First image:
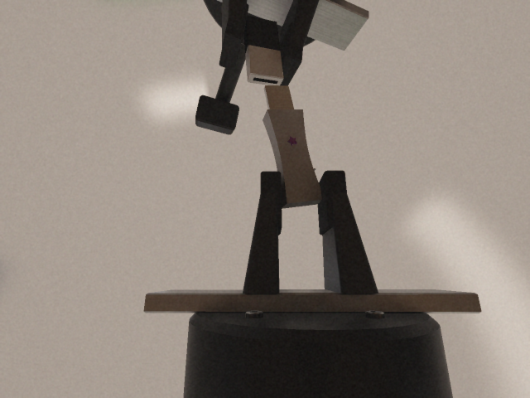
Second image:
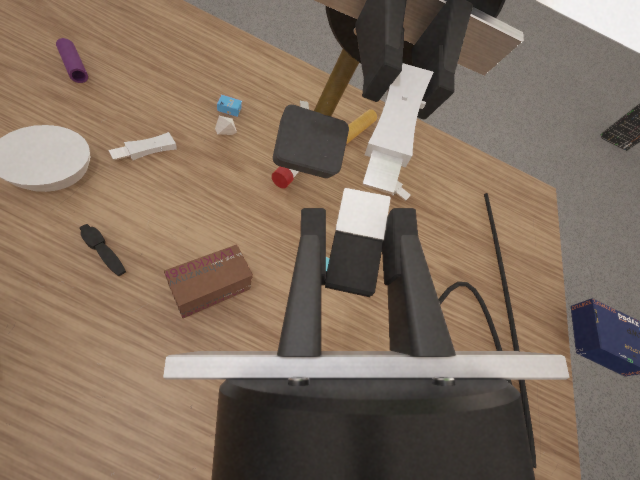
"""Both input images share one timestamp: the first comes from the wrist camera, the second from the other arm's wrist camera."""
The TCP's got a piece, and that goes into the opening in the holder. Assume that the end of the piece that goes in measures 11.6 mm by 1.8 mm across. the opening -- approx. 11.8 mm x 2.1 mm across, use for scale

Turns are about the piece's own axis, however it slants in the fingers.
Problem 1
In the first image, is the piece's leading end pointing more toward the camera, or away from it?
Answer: away
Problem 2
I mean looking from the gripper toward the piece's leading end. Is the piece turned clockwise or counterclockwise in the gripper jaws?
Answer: clockwise
